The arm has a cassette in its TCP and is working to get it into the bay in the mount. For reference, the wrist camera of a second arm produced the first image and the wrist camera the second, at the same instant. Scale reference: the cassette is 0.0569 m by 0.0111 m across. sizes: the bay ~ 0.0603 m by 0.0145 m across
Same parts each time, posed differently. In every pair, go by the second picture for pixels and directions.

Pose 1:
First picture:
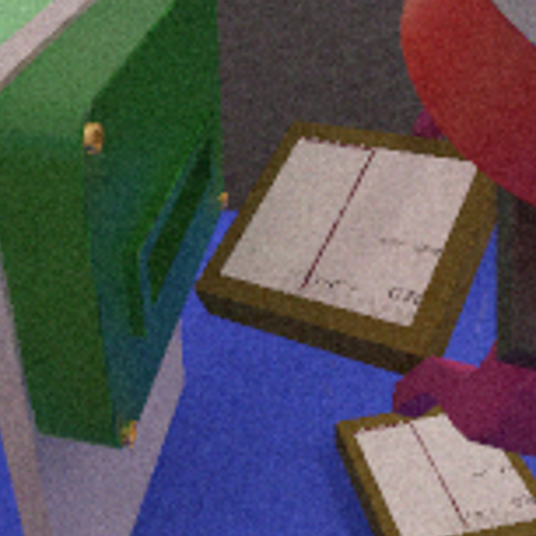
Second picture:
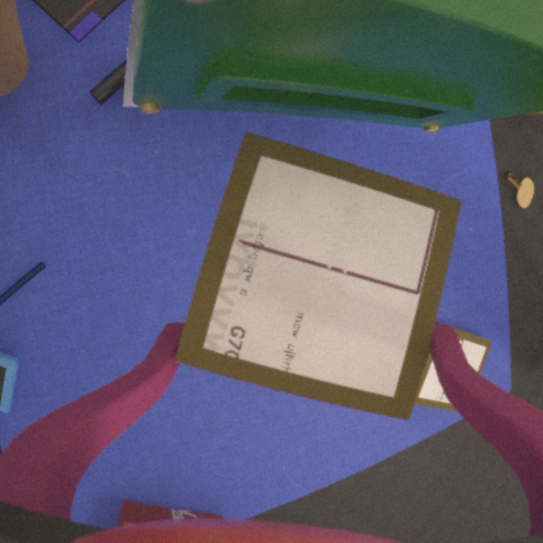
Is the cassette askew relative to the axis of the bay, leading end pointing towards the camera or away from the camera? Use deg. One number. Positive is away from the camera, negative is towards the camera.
+17
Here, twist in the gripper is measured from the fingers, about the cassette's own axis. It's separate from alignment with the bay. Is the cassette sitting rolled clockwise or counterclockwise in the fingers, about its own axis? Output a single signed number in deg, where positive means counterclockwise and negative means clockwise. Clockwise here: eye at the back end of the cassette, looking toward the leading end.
-10
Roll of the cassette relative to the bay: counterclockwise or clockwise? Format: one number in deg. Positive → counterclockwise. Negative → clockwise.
+20
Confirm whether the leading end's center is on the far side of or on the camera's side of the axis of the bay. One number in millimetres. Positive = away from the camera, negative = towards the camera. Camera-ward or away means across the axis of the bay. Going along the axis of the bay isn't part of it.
+1.0
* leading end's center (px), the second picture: (353, 171)
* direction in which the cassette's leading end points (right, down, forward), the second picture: [0.26, -0.95, 0.16]

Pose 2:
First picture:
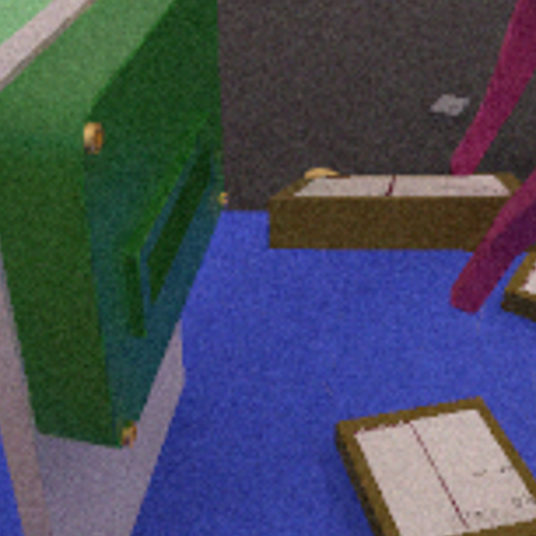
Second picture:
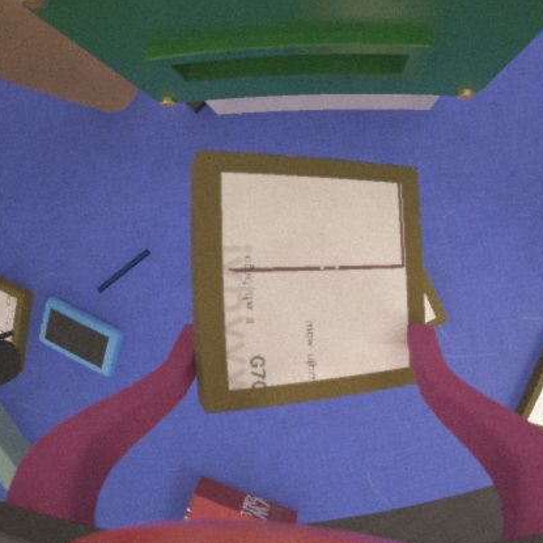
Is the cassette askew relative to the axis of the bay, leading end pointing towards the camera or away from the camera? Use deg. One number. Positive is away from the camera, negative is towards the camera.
+6
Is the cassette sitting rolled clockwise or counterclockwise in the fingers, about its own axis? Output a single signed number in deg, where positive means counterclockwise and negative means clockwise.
-25
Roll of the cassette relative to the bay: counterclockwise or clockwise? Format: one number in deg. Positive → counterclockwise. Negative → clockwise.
-26
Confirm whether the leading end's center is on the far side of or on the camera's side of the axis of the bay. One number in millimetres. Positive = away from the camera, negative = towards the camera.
-1.8
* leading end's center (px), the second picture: (309, 163)
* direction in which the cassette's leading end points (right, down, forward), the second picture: [-0.04, -1.00, 0.06]

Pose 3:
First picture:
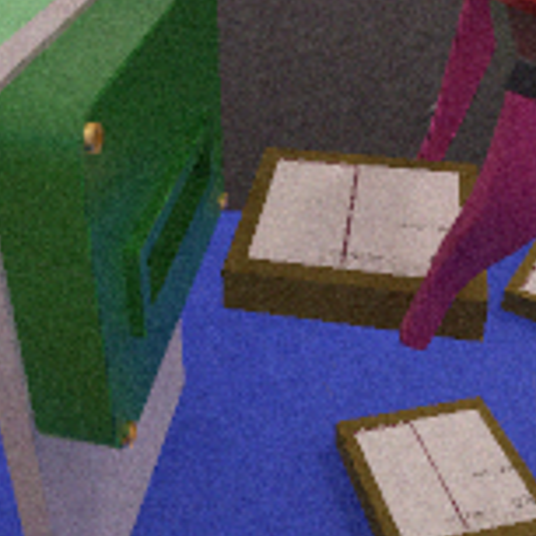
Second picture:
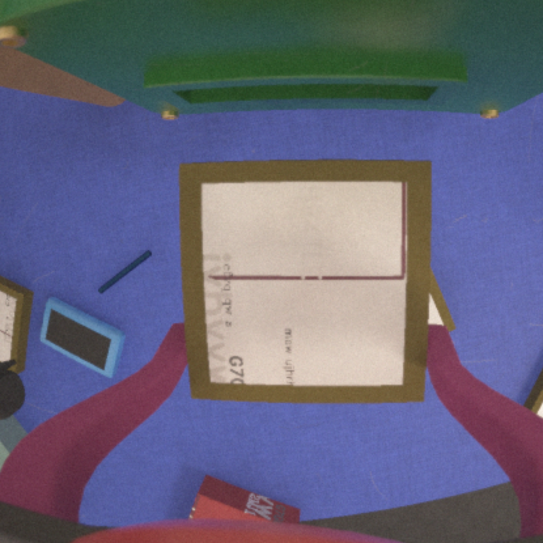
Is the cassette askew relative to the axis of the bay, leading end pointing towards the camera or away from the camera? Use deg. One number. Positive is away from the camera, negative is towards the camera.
0
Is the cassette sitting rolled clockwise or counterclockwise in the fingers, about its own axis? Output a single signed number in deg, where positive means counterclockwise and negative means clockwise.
0
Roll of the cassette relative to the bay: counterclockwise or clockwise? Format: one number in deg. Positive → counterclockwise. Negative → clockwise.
0
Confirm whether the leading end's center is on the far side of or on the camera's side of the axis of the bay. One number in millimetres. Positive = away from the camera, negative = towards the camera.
0.0
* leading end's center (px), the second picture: (304, 161)
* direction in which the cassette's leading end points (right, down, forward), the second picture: [0.00, -0.99, -0.12]

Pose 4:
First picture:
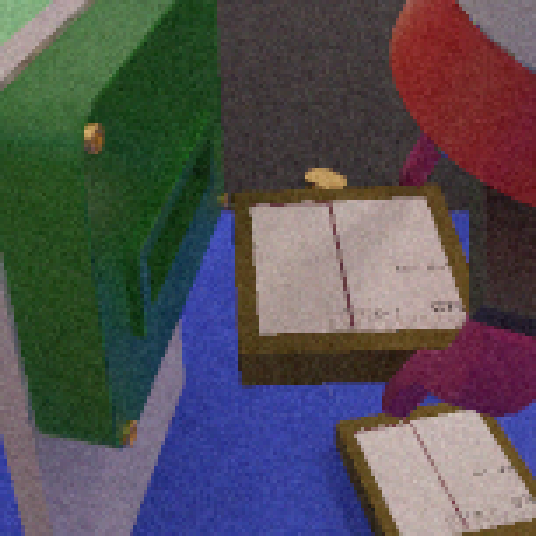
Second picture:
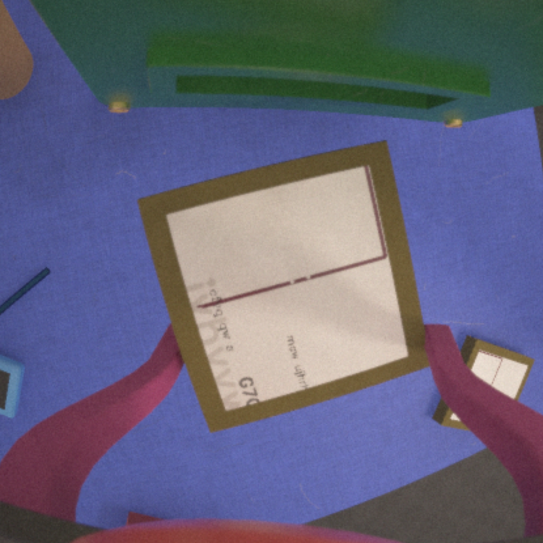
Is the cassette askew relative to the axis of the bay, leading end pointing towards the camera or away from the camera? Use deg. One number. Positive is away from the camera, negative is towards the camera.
-3
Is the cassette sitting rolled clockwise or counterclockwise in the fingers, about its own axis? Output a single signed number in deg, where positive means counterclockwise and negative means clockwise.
-14
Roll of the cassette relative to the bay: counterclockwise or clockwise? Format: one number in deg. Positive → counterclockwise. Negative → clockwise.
+7
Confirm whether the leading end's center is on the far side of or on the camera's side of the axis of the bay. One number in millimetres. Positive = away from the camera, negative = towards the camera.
+8.9
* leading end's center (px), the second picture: (262, 167)
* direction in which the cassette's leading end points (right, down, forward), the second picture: [-0.22, -0.96, -0.18]

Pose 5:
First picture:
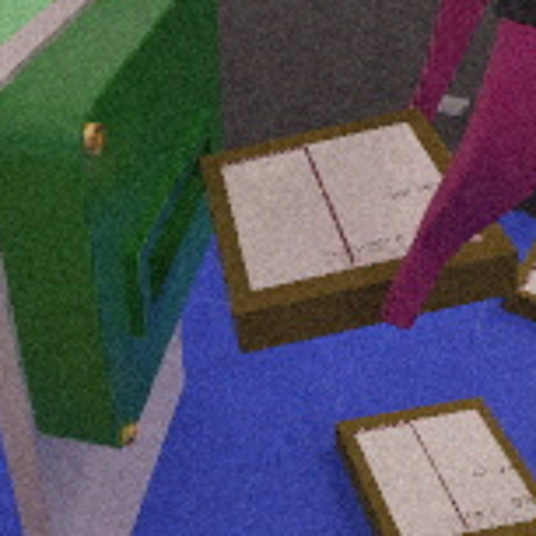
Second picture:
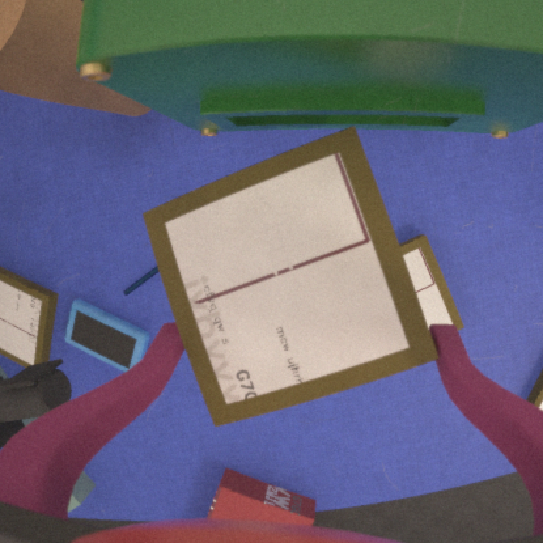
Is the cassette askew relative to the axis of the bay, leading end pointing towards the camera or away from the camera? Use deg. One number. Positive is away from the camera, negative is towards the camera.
+11
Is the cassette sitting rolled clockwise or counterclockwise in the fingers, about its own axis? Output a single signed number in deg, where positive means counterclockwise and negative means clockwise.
+7
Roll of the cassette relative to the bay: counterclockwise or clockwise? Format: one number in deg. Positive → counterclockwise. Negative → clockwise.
+5
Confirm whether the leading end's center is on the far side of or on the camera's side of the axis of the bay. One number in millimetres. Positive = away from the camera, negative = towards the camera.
-6.5
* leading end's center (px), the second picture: (248, 173)
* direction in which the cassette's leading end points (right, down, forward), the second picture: [-0.33, -0.94, 0.05]
